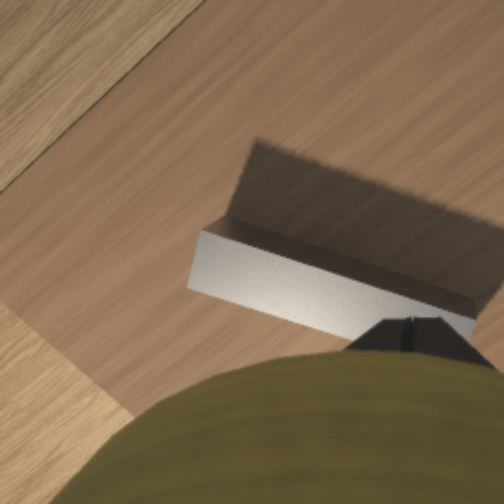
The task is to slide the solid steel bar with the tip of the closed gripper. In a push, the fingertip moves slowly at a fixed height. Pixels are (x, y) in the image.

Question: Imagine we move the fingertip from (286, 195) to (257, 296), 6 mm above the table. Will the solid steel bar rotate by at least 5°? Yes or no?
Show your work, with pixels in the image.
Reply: In the image, it goes mostly down.
The center of mass is at (339, 293). Projected to the push's height, it's at (341, 288).
The push's line passes left of the center of mass.
Pushing down, left of the center of mass, turns it counterclockwise.
Answer: Yes
